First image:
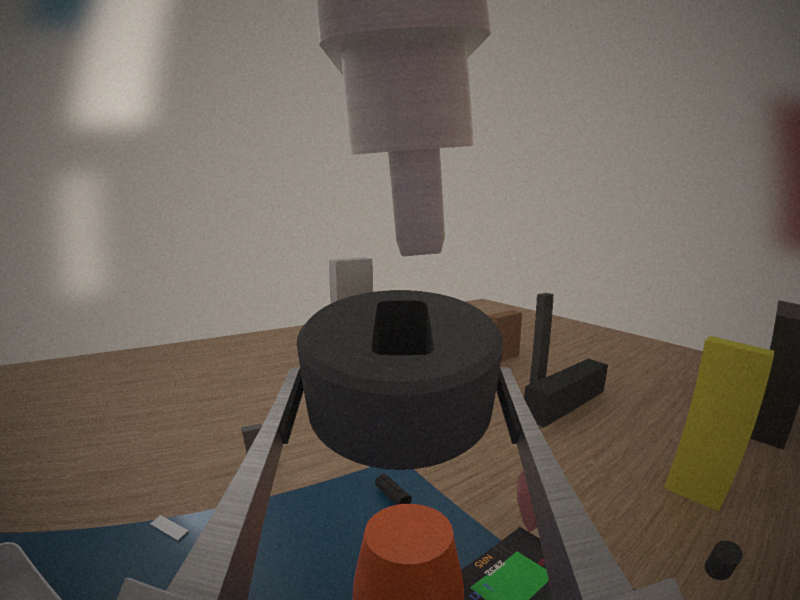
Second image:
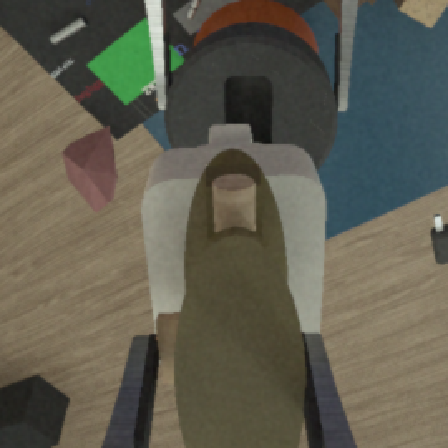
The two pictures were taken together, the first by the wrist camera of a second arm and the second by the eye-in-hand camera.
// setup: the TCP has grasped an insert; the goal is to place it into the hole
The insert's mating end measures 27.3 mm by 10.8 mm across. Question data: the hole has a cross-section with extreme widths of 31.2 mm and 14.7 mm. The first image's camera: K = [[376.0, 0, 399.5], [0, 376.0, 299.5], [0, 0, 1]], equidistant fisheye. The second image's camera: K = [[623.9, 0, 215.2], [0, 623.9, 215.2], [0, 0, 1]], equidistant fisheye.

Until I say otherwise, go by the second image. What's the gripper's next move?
Swing the insert's tail end 5° left, pivoting on its tip. Move the insert 3 mm right and 5 mm towards the camera. Then push it straight in.

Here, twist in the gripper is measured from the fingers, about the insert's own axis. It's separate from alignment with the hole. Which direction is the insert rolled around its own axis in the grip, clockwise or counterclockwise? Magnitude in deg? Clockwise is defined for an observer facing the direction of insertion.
1° counterclockwise

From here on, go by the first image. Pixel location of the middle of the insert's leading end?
(418, 241)

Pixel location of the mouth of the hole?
(402, 324)

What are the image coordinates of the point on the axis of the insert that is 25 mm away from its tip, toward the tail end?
(410, 142)

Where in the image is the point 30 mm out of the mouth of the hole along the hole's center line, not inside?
(402, 209)

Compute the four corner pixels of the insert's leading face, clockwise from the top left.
(399, 232), (431, 229), (441, 253), (400, 256)

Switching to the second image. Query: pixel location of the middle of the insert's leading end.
(231, 166)

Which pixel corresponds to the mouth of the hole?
(248, 125)

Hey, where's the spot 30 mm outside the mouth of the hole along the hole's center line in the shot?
(243, 163)

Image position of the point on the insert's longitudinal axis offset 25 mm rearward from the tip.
(233, 205)

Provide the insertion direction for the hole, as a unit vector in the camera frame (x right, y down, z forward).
[0.09, -0.47, 0.88]

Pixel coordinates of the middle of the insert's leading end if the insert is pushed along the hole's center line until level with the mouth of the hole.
(235, 139)

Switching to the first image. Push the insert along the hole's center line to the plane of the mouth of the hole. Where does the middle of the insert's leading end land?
(416, 316)
